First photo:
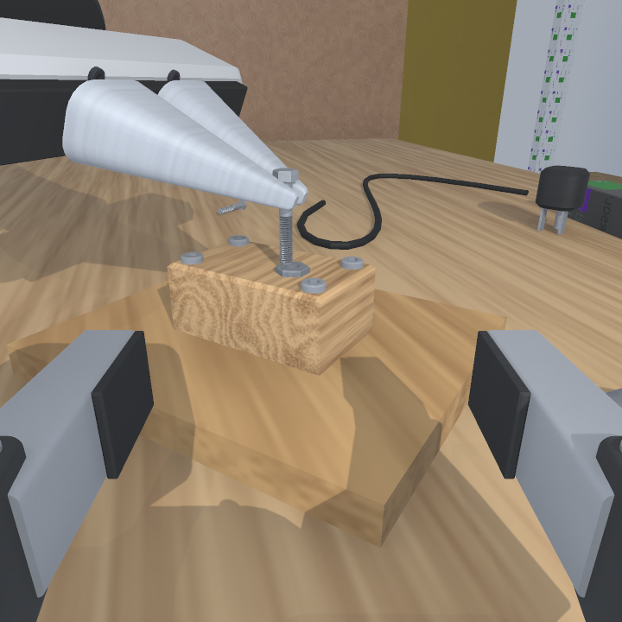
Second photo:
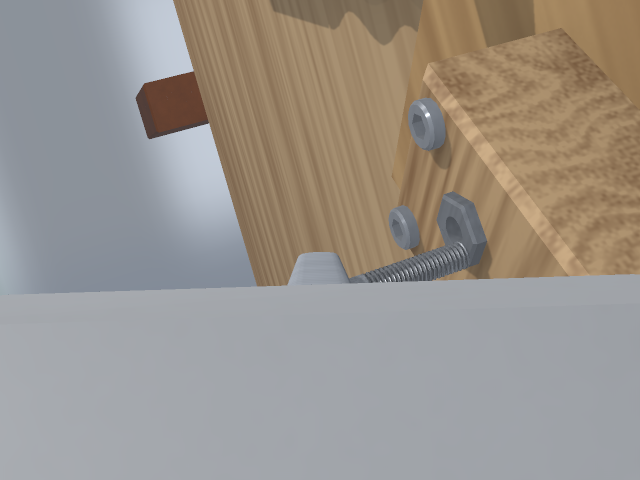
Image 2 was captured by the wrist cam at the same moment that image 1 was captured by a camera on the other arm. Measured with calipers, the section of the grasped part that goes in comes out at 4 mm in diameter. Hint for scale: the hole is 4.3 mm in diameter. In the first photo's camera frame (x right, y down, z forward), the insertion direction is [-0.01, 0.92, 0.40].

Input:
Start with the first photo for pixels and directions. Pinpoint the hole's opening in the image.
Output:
[292, 266]
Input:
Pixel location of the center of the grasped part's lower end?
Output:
[286, 262]
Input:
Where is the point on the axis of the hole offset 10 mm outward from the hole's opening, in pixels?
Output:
[292, 233]
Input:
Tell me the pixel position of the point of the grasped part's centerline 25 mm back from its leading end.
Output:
[285, 177]
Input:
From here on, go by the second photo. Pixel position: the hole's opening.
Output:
[453, 231]
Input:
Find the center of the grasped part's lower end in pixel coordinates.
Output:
[462, 254]
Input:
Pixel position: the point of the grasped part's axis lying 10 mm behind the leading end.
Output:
[396, 277]
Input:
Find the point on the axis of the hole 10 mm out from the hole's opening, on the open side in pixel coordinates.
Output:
[387, 253]
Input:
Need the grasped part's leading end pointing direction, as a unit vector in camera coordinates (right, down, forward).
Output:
[0.92, -0.30, 0.27]
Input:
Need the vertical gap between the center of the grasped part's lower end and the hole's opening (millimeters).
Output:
0 mm
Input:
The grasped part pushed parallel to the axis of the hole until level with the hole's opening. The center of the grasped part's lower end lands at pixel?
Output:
[463, 254]
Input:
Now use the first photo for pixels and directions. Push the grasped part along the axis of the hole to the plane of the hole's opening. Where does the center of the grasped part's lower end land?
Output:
[286, 263]
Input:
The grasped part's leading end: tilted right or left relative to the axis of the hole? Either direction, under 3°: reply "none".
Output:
none
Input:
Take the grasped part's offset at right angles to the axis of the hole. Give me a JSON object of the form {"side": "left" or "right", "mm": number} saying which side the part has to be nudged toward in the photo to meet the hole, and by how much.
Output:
{"side": "right", "mm": 2}
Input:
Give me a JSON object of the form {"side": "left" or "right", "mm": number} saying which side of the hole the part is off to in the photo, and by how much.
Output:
{"side": "left", "mm": 2}
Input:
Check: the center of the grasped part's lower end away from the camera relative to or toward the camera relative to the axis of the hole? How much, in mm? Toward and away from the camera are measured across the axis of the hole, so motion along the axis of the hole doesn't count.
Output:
away, 3 mm
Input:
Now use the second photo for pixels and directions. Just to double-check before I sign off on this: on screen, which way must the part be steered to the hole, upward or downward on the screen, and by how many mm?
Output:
Upward, 3 mm
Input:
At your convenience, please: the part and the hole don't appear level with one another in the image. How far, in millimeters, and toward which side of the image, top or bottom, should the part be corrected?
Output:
Toward the top, 3 mm
